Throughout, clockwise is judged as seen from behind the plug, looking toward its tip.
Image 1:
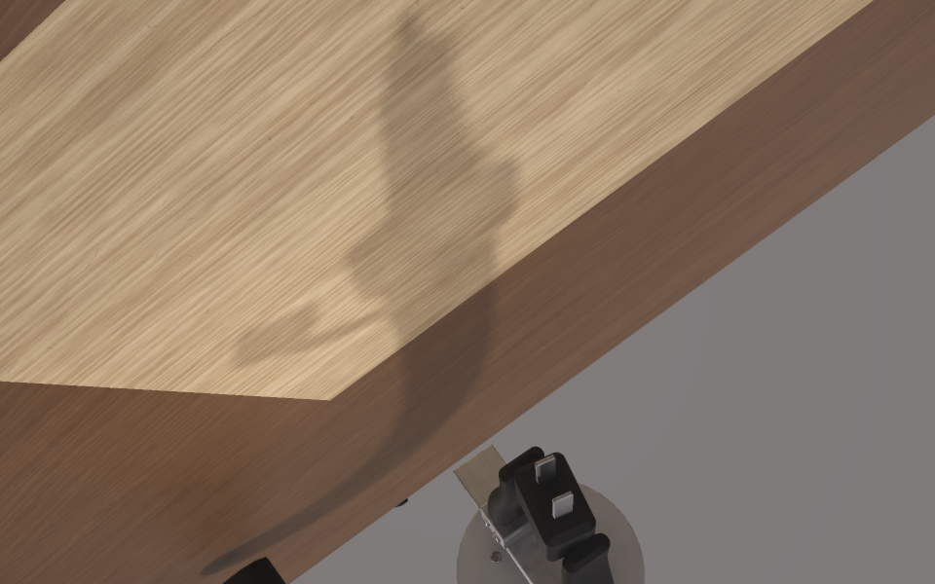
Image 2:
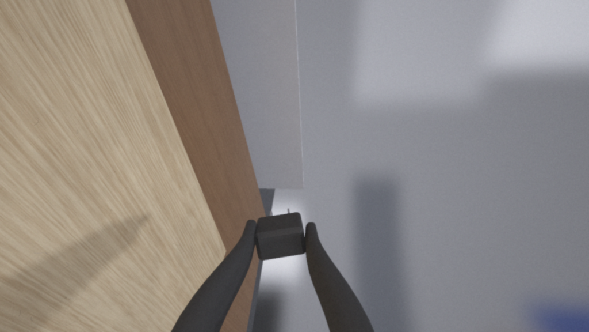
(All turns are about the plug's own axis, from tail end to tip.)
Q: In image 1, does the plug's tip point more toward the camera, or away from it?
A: Toward
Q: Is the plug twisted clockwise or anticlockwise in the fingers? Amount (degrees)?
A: 11 degrees anticlockwise
